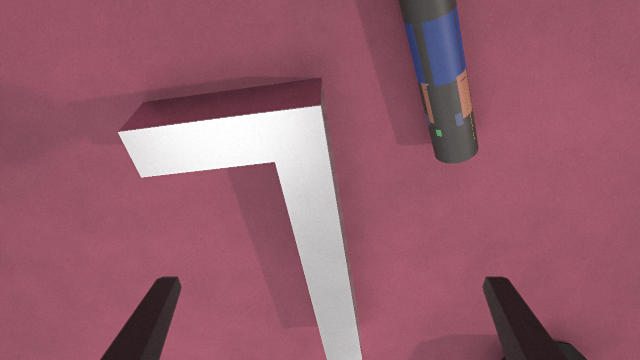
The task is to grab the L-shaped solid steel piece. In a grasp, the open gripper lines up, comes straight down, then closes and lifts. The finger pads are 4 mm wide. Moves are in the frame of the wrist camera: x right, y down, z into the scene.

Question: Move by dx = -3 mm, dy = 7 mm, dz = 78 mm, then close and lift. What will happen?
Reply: It's held firmly, and lifts cleanly.
